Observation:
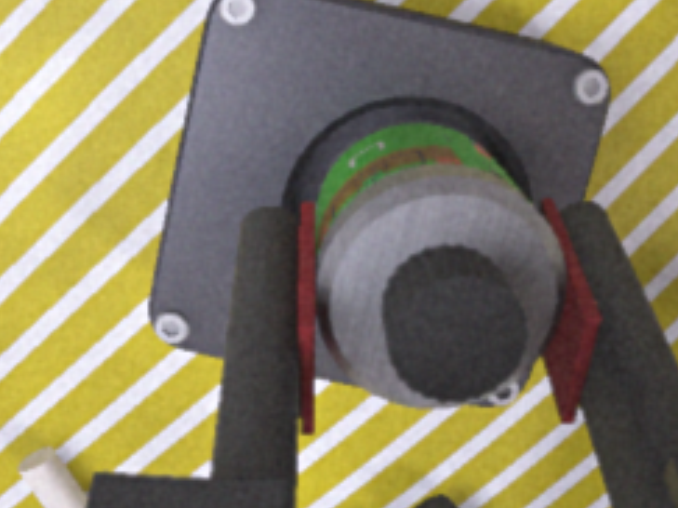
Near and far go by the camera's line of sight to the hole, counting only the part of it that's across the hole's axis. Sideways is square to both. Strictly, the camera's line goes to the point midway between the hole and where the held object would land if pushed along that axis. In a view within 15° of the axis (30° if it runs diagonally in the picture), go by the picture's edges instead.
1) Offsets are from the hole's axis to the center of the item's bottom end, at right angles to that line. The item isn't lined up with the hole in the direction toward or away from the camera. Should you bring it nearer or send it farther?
Farther
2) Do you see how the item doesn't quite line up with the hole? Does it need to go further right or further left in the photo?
It needs to go further left.
